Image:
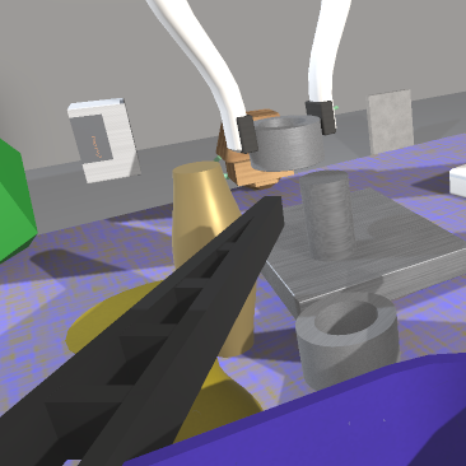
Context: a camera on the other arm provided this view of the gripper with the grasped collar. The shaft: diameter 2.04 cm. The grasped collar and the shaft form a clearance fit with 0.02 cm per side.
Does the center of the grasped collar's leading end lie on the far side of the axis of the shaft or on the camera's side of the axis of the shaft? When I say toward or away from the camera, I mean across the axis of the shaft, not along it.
far side

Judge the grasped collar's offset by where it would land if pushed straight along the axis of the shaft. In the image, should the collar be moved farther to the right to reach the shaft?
Yes

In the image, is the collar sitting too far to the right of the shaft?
No

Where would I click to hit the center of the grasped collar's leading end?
(288, 161)

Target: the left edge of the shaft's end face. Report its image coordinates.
(299, 179)

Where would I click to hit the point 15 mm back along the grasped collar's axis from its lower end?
(283, 129)

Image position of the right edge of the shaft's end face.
(347, 173)

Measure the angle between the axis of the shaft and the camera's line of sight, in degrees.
74 degrees

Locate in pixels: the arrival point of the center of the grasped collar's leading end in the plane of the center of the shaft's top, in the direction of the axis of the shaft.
(289, 165)
